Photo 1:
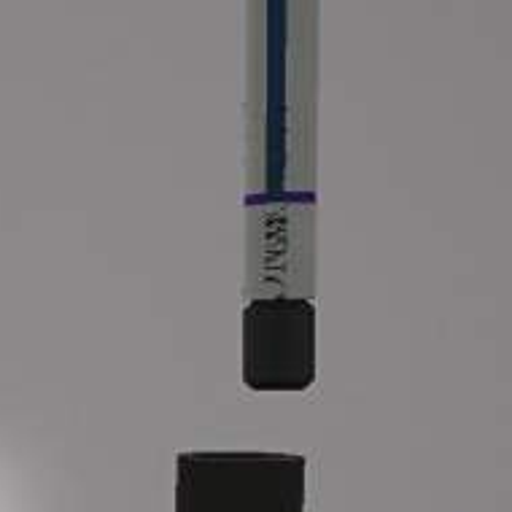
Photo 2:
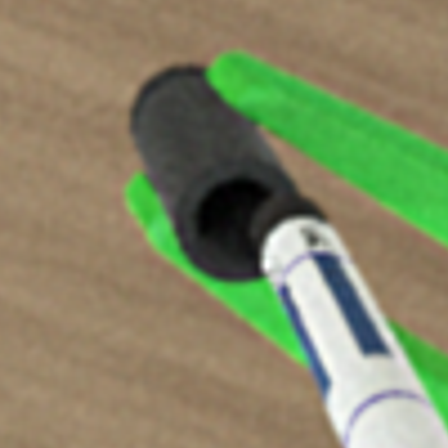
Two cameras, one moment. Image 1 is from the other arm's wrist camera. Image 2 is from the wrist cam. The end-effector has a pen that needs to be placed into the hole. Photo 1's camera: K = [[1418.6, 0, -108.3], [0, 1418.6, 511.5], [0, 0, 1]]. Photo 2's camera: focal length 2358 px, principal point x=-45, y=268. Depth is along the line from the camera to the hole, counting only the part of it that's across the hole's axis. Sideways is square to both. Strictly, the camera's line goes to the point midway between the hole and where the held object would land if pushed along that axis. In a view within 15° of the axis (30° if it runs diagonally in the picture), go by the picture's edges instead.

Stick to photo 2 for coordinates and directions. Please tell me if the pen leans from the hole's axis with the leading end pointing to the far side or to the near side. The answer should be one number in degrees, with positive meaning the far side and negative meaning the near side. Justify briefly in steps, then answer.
If it were straight, the pen would be seen about 20° from end-on
It's seen about 20° from end-on
Its back end leans 20 - 20 = 0°
So: 0

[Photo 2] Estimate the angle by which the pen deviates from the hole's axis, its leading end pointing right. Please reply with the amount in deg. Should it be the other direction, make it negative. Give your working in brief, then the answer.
Leading end at x=287, y=226
50 mm back along its center line: x=387, y=422
If it were straight, that would be at x=400, y=416
The difference has a component of 14.9 px left
At about 13.25 px/mm, that's 14.9 / 13.25 = 1.1 mm
Its back end leans asin(1.1 / 50) = 1° that way, so its leading end points right
So: 1
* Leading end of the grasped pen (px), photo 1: x=278, y=390
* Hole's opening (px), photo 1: x=240, y=455
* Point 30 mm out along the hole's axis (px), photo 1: x=249, y=164
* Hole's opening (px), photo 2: x=240, y=221
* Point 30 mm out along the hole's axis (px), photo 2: x=293, y=320
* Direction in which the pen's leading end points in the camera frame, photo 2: [-0.02, -0.32, 0.95]
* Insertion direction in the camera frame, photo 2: [-0.04, -0.31, 0.95]
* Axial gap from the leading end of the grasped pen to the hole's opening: 7.0 mm
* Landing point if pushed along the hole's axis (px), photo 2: x=275, y=205
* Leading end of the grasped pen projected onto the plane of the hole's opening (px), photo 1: x=275, y=457
